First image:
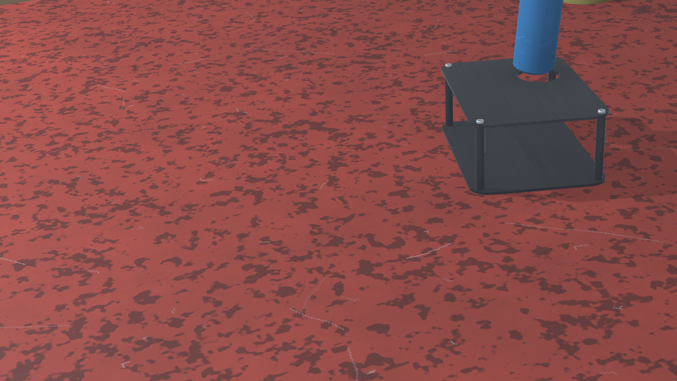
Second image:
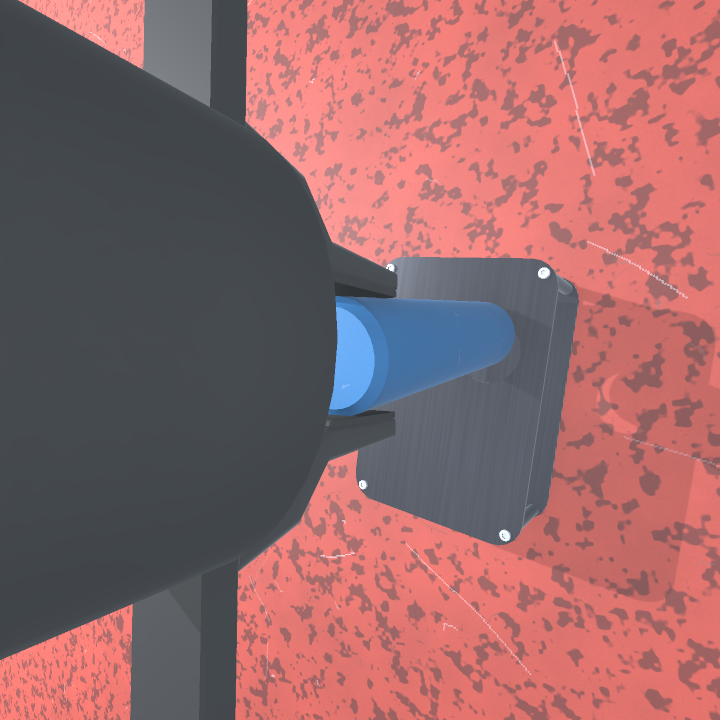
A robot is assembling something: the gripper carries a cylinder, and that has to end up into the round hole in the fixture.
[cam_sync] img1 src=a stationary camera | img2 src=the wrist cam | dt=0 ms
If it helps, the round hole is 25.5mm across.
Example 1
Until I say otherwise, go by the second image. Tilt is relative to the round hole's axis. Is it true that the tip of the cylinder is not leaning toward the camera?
Yes

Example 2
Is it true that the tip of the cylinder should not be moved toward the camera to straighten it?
No

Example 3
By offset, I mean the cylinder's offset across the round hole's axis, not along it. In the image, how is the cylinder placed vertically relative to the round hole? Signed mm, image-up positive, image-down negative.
+6.3 mm

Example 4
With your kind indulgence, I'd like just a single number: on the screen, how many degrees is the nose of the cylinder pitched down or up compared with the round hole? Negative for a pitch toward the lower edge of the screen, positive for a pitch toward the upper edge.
+6°

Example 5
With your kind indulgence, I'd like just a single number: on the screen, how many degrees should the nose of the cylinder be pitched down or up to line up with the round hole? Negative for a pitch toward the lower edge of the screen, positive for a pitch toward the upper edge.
-6°

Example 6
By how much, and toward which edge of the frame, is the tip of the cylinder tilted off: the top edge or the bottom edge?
6° toward the top edge

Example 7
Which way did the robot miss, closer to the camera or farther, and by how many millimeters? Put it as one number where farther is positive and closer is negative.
+2.0 mm

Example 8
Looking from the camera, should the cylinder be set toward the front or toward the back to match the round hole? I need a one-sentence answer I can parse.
It should be set toward the front.
